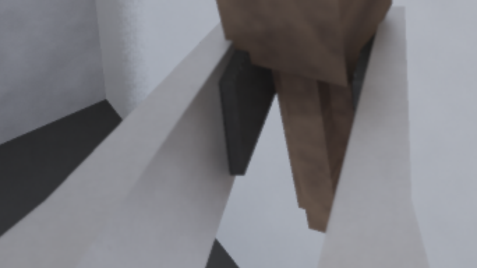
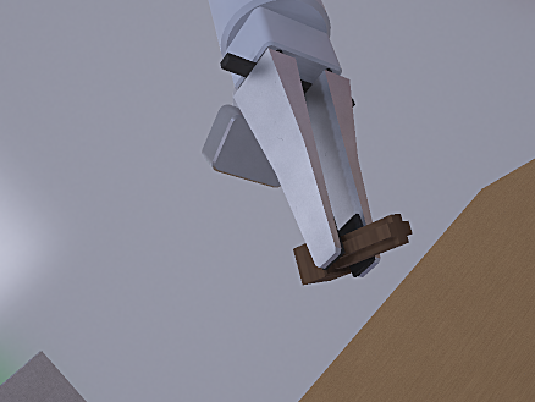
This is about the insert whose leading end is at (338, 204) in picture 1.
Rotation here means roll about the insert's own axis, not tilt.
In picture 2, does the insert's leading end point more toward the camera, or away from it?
Toward
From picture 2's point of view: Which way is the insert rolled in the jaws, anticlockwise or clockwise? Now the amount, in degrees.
17° anticlockwise
